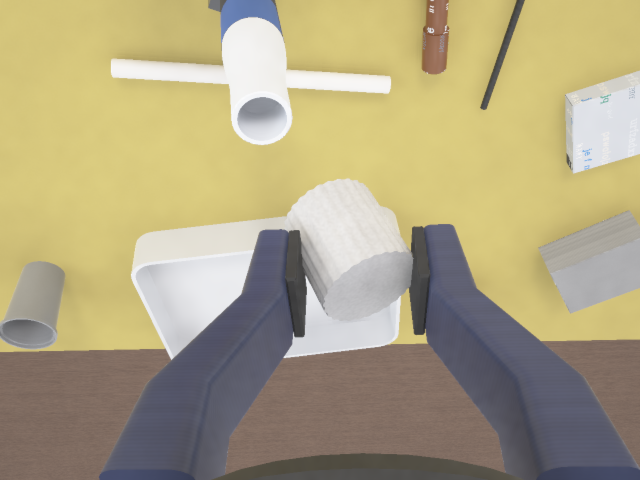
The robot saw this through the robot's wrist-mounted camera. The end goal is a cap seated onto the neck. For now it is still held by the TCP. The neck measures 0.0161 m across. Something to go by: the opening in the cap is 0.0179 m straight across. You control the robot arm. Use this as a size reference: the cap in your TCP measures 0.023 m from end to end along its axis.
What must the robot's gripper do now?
Swing the cap's rear end 14.5° left and 9.0° closer to the camera, pivoting on its leading end. Move the cap 12.0 mm left and 9.6 mm closer to the camera. Then guide it straight on.
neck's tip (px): [262, 119]
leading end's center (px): [328, 215]
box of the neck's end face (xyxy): [231, 92, 292, 145]
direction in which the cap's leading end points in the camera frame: [-0.39, -0.70, 0.59]
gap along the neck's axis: 31.7 mm
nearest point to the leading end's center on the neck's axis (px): [271, 192]
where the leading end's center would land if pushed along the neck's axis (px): [311, 142]
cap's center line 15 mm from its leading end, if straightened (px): [338, 259]
